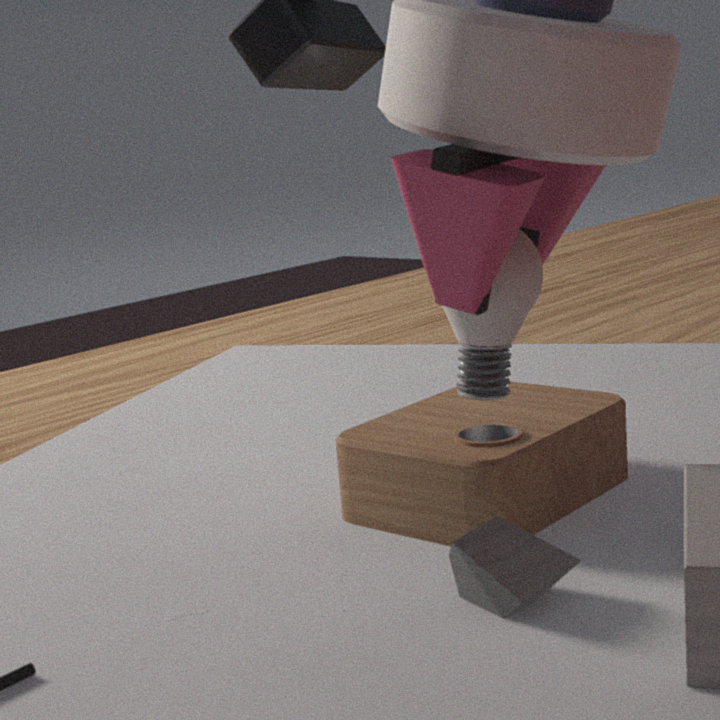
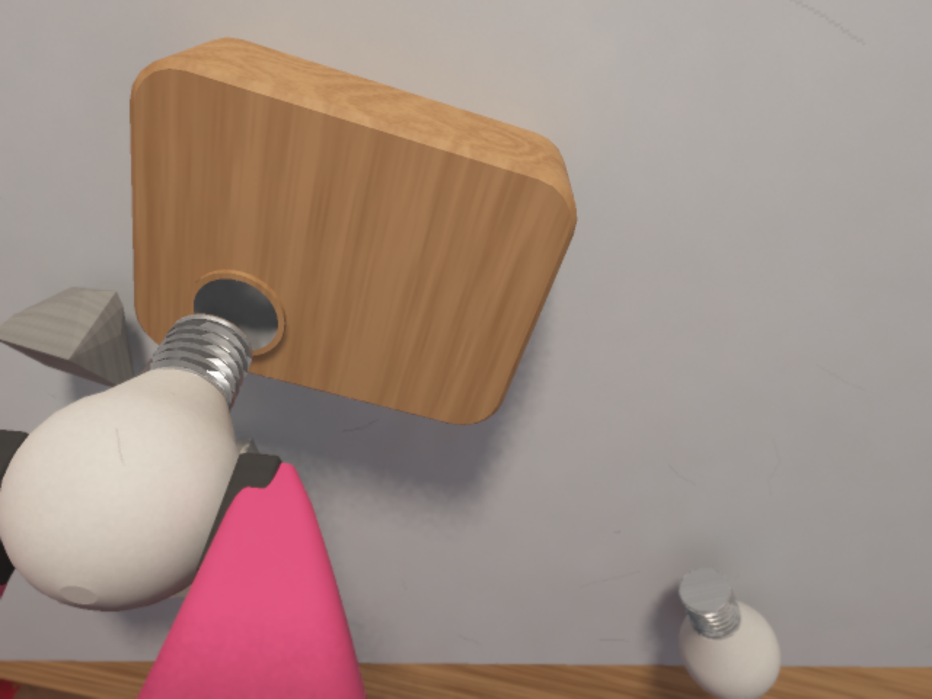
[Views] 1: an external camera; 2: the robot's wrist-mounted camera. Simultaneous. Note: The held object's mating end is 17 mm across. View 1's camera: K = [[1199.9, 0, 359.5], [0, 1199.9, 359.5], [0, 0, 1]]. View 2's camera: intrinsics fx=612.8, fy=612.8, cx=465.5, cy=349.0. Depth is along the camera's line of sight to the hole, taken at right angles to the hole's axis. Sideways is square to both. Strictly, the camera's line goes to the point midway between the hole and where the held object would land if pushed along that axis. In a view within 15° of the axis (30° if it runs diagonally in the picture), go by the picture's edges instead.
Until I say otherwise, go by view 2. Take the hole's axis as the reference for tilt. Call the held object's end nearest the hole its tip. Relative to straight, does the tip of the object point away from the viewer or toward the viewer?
toward

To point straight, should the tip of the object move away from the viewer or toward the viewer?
away

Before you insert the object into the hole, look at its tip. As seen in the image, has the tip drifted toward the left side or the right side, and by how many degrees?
The left side, 4.8 degrees
